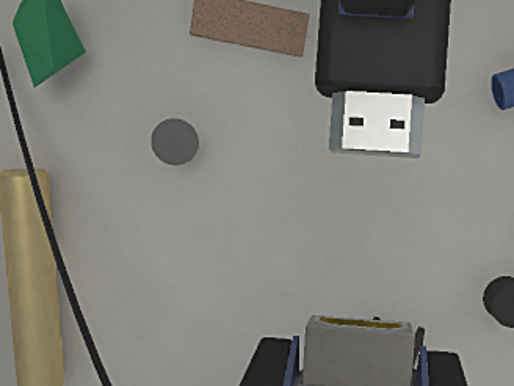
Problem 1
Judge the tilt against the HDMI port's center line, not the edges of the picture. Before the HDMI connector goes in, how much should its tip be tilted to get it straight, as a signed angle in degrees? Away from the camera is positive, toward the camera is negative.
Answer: +5°
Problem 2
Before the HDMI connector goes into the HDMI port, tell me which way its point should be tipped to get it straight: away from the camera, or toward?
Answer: Away
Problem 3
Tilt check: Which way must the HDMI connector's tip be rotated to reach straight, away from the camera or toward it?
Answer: The tip must be rotated 5° away from the camera.
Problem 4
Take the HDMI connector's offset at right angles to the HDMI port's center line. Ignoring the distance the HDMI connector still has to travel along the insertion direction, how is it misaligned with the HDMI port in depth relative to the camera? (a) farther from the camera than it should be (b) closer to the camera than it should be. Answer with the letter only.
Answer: b
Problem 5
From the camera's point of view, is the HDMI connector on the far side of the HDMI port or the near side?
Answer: The near side
